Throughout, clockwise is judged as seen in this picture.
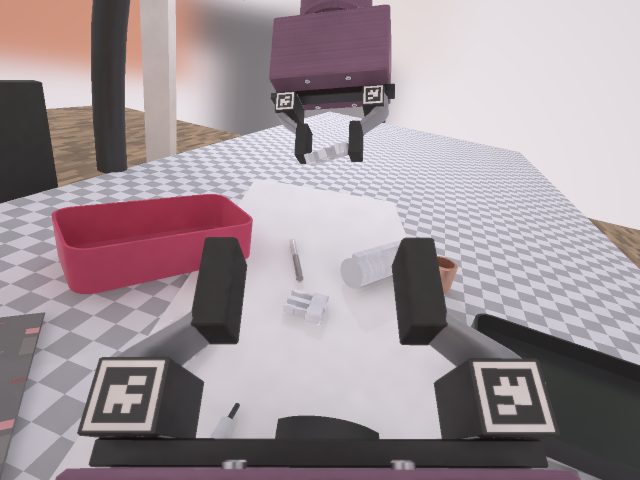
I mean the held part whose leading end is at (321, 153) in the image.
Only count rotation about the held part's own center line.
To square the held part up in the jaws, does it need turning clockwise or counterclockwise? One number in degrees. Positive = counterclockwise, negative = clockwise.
-15
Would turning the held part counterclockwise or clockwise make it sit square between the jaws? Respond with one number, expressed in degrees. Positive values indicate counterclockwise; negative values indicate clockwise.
-15
